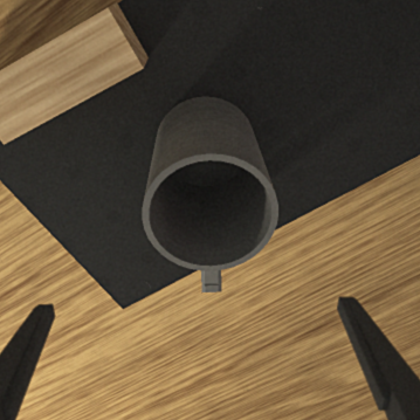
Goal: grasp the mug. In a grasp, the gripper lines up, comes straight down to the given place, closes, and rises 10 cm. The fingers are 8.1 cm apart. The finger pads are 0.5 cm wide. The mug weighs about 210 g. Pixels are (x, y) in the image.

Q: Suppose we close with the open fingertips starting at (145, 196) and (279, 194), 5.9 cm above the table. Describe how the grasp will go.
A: It's held firmly, and lifts cleanly.
